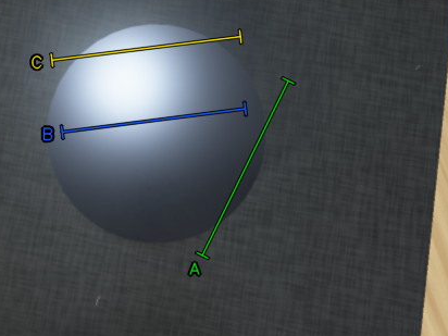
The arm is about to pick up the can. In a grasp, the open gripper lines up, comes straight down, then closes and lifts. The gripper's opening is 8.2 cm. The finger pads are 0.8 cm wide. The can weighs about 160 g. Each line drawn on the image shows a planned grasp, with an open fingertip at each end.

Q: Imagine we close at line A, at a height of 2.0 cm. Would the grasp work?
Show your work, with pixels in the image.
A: Open fingertips: (202, 255) and (288, 80)
Way in: clear.
The fingers overlap it by 1.5 cm from their tips.
They meet a corner or a slope.
That's too steep for friction to hold.
Answer: No
